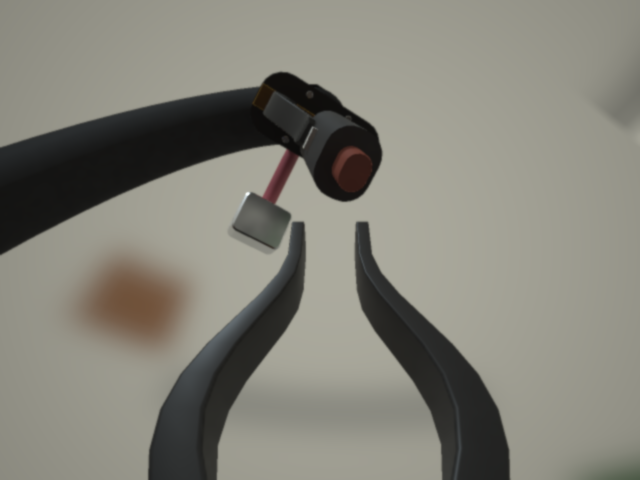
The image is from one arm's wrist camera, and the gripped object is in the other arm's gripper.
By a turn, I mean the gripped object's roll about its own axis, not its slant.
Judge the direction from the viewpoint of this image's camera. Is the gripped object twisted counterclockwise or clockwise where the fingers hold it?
counterclockwise
